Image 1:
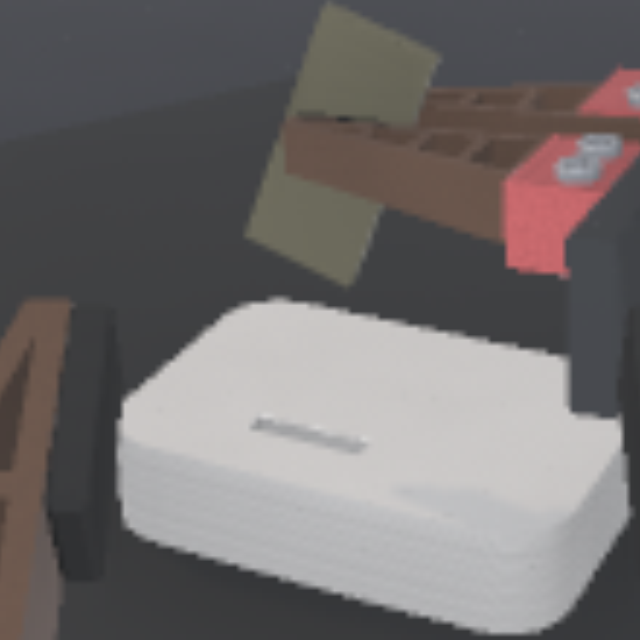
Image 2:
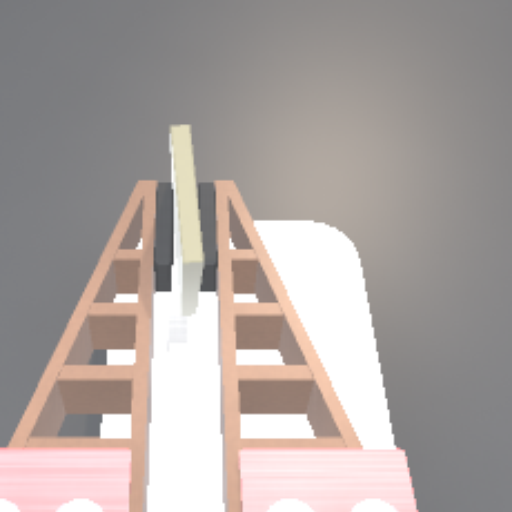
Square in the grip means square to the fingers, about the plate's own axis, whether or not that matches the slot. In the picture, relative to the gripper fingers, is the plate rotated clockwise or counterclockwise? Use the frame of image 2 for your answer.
It's rotated counterclockwise.
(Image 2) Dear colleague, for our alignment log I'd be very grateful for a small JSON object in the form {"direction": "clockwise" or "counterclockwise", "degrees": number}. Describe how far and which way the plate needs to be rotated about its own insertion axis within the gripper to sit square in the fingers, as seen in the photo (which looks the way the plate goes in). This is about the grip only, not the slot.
{"direction": "clockwise", "degrees": 5.3}
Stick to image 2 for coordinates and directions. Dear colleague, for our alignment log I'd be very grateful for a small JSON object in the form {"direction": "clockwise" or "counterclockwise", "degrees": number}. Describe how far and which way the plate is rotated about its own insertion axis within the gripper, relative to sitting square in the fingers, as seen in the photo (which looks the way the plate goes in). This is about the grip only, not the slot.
{"direction": "counterclockwise", "degrees": 5.3}
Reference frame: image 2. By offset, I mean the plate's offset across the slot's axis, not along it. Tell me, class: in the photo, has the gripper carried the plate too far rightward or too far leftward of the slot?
It has carried it too far rightward.
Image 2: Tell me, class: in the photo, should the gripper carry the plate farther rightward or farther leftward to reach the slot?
It should carry it farther leftward.
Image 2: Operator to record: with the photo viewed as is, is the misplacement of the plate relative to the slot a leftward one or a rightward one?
Rightward
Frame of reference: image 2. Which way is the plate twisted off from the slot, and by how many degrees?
Counterclockwise, 5.4°
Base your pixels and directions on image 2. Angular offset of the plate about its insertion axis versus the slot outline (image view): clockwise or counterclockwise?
counterclockwise
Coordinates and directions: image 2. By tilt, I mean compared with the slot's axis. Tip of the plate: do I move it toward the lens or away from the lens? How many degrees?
Toward the lens, 19.9°
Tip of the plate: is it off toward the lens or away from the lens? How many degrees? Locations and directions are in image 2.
Away from the lens, 19.9°
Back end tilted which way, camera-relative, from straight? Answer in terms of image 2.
Toward the camera.
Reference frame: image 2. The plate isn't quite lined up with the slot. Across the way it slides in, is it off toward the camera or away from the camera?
away
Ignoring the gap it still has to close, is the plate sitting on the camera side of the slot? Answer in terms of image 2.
No
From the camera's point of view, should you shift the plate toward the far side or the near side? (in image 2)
The near side
